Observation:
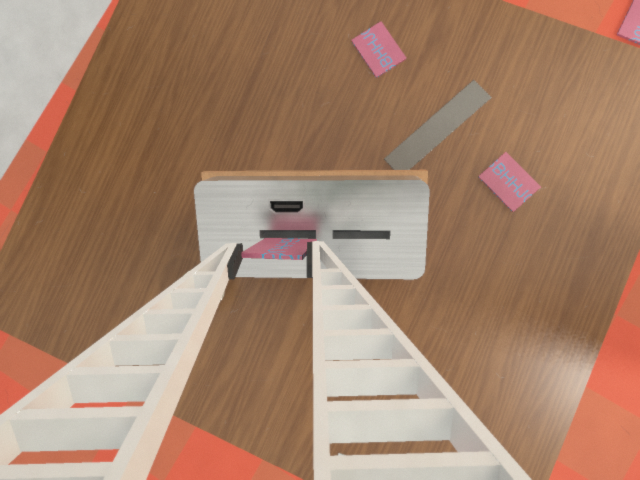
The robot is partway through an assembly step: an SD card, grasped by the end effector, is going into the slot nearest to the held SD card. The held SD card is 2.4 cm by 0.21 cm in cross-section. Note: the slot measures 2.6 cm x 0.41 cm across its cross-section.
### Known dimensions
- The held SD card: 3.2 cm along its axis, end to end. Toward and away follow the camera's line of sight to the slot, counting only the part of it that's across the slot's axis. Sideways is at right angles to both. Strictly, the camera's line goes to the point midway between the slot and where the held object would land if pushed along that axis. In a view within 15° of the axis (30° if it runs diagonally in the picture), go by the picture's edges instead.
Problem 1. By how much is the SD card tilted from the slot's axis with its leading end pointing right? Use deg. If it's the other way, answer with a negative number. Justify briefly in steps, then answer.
Leading end at (291, 240)
30 mm back along its center line: (272, 255)
If it were straight, that would be at (280, 262)
The difference has a component of 10.0 px left
At about 2.62 px/mm, that's 10.0 / 2.62 = 3.8 mm
Its tail end leans asin(3.8 / 30) = 7° that way, so its leading end points right
So: 7
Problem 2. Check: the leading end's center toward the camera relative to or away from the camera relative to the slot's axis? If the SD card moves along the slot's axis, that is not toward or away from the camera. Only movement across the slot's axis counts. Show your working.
Leading end at (291, 240), slot at (287, 234)
Gap along the axis ≈ 3.0 mm
Pushed straight in, it lands at (292, 238)
Its miss has a component of 1.9 px away from the camera
Scale that way ≈ 2.08 px/mm
Offset = 1.9 / 2.08 = 0.9 mm
So: away
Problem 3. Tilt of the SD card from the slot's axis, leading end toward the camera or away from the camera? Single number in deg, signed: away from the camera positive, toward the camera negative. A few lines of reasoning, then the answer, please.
Leading end at (291, 240)
30 mm back along its center line: (272, 255)
If it were straight, that would be at (280, 262)
The difference has a component of 2.2 px toward the camera
At about 2.45 px/mm, that's 2.2 / 2.45 = 0.9 mm
Its tail end leans asin(0.9 / 30) = 2° that way, so its leading end points away from the camera
So: 2
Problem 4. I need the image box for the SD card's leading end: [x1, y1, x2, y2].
[265, 237, 317, 243]
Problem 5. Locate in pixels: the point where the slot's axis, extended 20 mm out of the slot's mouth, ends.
(280, 246)
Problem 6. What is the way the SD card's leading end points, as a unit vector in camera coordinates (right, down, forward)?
[0.17, -0.18, 0.97]
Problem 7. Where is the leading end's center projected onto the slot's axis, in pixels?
(286, 236)
